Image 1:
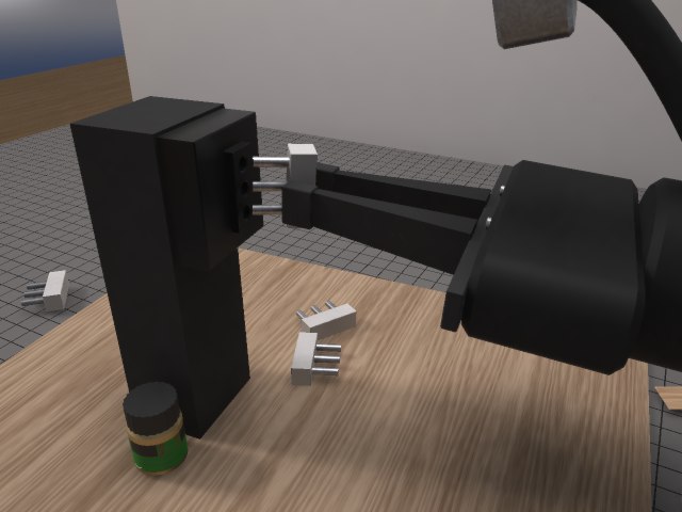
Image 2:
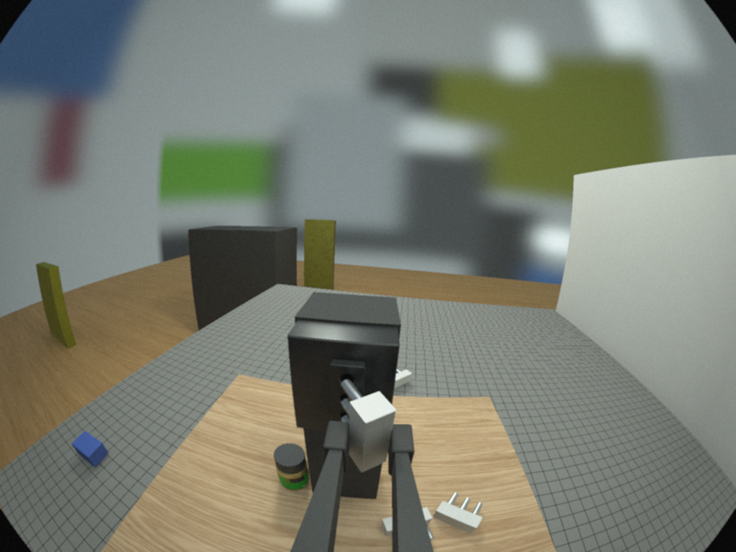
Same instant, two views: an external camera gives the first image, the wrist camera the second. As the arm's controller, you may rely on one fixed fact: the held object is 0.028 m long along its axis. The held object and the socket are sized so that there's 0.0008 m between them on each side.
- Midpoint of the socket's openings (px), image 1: x=245, y=188
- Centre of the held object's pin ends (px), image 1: x=252, y=186
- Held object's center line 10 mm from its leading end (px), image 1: x=274, y=186
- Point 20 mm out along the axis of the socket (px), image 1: x=284, y=194
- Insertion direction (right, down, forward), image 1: [-0.93, -0.18, 0.33]
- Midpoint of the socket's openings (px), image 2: x=346, y=399
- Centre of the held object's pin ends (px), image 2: x=345, y=402
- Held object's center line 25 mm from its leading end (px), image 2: x=373, y=440
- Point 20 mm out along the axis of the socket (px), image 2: x=341, y=428
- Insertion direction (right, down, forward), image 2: [0.04, -0.24, 0.97]
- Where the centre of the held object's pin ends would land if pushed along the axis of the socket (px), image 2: x=346, y=397
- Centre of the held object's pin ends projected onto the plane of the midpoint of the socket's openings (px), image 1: x=245, y=185
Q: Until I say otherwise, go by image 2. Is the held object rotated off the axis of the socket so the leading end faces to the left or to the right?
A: Left
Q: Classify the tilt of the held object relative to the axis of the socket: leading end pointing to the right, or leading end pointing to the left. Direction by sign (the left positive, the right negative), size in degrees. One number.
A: 33
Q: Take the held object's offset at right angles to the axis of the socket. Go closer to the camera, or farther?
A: Farther.
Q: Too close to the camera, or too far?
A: Too close.
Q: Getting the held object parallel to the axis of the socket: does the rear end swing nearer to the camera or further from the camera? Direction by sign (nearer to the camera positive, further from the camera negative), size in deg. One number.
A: 2
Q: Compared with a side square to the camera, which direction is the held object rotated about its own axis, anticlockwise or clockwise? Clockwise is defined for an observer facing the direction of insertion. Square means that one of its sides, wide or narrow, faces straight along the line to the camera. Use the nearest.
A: Clockwise
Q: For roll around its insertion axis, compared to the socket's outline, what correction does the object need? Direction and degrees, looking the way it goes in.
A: Clockwise 2°
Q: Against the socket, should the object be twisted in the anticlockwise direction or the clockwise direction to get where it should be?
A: clockwise
